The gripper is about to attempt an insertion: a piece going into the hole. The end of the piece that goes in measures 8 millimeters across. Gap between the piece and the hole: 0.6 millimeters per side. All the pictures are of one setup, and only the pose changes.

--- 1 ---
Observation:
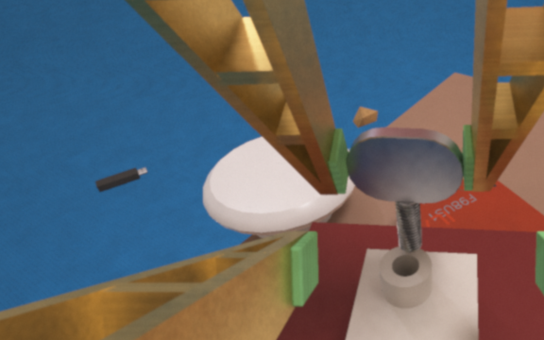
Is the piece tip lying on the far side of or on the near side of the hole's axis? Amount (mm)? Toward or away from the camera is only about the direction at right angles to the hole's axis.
far side, 7.1 mm
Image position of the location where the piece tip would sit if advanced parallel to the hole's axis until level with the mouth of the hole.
[410, 248]

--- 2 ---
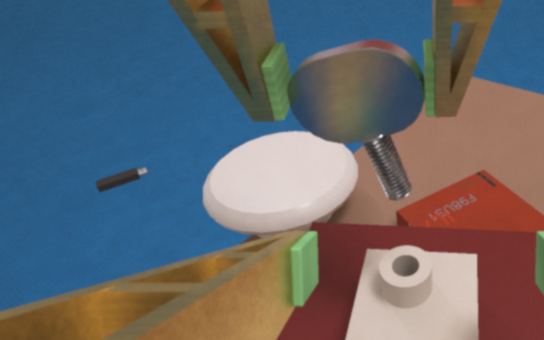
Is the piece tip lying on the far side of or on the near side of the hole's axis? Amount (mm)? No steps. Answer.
far side, 2.3 mm
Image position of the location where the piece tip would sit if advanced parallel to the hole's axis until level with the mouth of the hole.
[404, 260]

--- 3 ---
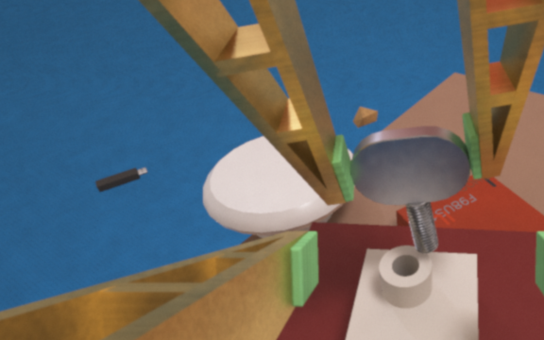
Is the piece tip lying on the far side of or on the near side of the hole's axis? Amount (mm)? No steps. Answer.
far side, 4.8 mm
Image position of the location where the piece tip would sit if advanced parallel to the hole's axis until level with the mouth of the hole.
[427, 253]

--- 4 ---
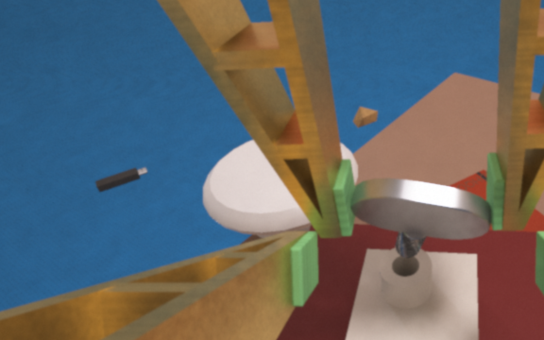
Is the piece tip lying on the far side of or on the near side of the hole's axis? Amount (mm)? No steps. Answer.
near side, 1.0 mm
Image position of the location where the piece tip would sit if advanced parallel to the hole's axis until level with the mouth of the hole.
[408, 267]

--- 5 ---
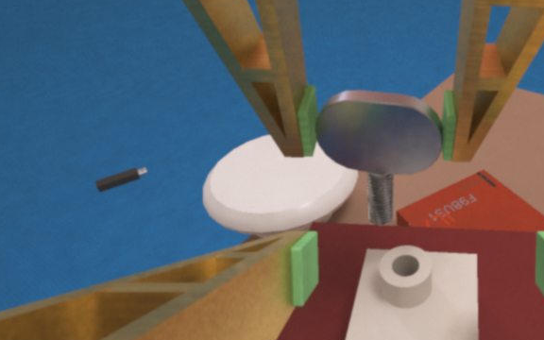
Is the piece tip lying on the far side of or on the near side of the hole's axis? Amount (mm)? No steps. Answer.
far side, 7.9 mm
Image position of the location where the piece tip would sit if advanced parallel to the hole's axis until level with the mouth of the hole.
[384, 249]
